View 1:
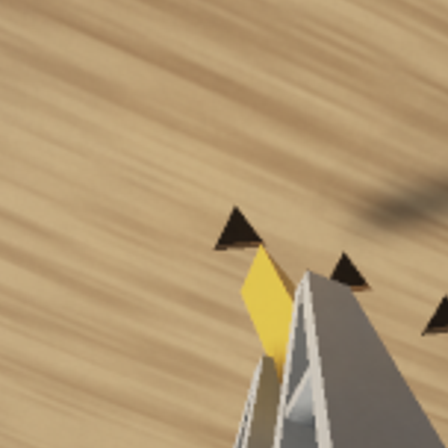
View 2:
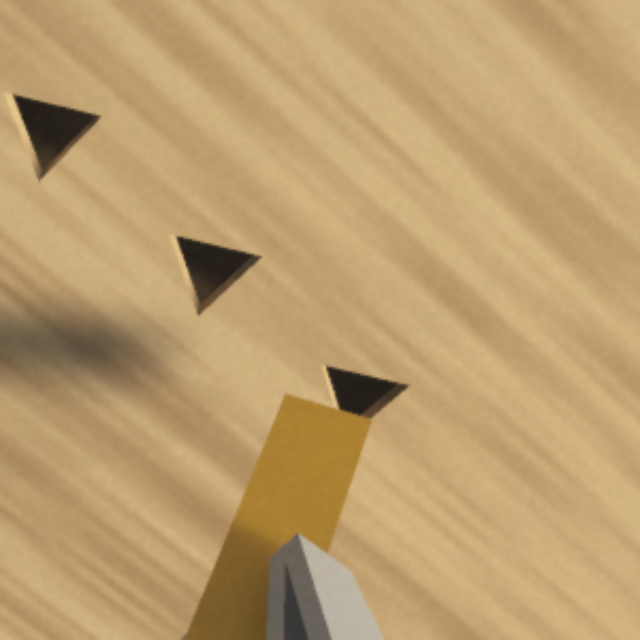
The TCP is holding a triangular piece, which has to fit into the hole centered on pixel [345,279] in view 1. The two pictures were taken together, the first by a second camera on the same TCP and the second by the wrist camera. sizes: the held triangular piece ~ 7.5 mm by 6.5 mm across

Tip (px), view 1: [264, 271]
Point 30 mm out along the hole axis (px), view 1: [372, 384]
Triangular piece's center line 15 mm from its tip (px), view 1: [286, 315]
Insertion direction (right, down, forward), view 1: [-0.09, -0.32, 0.94]
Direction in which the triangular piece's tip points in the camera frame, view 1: [-0.25, -0.26, 0.93]
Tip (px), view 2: [324, 424]
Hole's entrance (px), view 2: [209, 269]
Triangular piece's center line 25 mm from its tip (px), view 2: [255, 608]
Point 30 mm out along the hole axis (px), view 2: [176, 467]
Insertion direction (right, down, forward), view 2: [0.06, -0.58, 0.81]
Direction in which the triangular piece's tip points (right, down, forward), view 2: [0.23, -0.58, 0.78]
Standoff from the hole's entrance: 9 mm
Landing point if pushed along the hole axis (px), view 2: [327, 368]
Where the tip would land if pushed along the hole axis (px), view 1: [262, 245]
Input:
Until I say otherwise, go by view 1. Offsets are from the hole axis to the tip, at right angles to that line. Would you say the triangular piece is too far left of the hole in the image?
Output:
Yes
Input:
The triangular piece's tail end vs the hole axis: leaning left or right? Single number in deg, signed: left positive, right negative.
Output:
-9
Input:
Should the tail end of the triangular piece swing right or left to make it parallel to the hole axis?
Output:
Left
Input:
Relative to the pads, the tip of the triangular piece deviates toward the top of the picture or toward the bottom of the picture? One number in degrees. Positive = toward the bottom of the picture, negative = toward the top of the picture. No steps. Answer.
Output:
10
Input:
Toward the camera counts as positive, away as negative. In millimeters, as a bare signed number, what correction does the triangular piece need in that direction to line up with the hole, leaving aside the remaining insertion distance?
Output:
-8
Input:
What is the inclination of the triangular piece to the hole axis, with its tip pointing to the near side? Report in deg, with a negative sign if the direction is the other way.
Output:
-2
